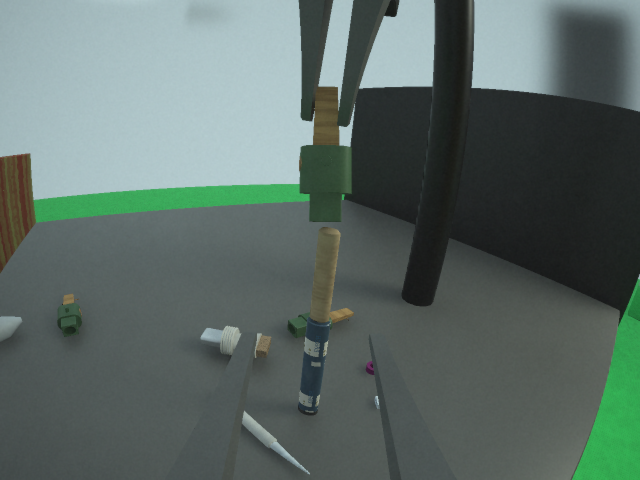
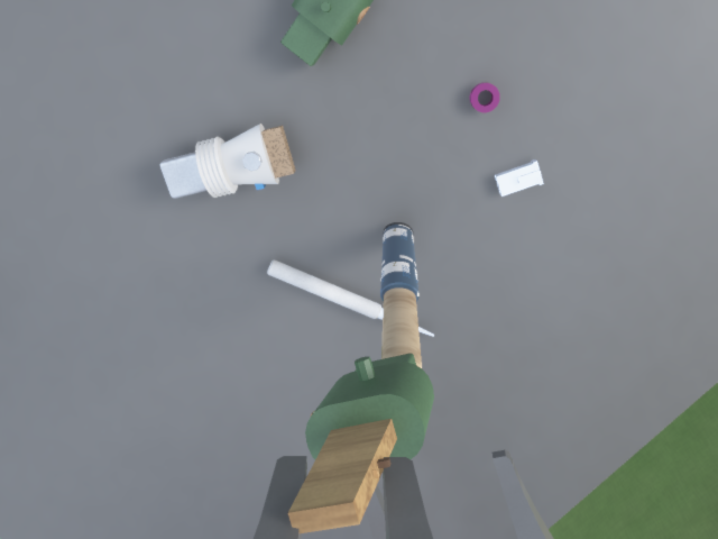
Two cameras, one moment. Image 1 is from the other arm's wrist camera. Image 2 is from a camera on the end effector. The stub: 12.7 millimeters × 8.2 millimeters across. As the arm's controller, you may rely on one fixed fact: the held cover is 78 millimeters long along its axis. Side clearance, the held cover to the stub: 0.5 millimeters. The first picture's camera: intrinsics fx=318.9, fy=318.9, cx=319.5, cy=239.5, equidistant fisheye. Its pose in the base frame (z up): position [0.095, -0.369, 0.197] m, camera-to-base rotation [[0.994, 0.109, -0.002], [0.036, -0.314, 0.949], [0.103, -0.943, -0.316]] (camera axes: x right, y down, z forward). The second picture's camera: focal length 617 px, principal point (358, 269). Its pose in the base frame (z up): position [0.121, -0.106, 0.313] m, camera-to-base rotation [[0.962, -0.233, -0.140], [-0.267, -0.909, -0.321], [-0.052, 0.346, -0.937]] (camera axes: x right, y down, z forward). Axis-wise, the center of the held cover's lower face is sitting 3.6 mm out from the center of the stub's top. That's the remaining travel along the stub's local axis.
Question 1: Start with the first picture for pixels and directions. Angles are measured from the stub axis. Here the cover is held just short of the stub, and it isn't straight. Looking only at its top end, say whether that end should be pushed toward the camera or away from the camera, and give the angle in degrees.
Toward the camera, 13°
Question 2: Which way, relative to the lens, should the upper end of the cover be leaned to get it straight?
Toward the lens
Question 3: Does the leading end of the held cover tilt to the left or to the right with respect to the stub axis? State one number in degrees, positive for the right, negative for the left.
6
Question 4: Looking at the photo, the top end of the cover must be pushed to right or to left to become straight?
right
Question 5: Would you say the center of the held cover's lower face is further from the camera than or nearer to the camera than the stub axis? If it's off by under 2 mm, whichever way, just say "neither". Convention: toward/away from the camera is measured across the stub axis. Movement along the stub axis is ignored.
neither
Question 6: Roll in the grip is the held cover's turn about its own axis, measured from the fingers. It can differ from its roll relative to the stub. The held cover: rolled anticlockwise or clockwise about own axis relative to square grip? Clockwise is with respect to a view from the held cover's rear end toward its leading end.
anticlockwise
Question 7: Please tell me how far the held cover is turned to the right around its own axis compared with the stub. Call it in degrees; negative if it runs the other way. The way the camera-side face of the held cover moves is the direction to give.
20
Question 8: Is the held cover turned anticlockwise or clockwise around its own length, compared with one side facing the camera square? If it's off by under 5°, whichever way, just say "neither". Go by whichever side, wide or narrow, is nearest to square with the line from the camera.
neither
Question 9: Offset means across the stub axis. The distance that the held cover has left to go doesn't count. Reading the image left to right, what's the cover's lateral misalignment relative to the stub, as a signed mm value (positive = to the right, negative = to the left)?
-3.2 mm
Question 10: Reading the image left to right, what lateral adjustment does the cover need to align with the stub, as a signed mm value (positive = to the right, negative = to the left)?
+3.2 mm
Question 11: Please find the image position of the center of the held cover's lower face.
(324, 221)
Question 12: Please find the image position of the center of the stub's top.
(329, 228)
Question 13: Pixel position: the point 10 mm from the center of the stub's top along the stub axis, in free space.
(332, 211)
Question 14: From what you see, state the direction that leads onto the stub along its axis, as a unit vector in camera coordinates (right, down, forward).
[-0.10, 0.94, 0.32]
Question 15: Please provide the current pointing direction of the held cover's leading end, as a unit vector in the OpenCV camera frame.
[-0.02, 1.00, 0.09]
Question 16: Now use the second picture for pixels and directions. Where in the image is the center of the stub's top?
(401, 372)
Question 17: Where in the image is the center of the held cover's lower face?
(390, 378)
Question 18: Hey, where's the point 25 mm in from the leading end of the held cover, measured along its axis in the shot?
(376, 409)
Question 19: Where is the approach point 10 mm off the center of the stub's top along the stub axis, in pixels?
(402, 389)
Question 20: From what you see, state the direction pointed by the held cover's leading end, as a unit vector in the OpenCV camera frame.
[0.20, -0.15, 0.97]
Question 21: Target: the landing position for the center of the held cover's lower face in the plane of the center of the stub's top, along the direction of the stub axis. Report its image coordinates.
(390, 372)
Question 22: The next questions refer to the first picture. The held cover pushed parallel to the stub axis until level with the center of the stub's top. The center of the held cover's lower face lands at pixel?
(324, 227)
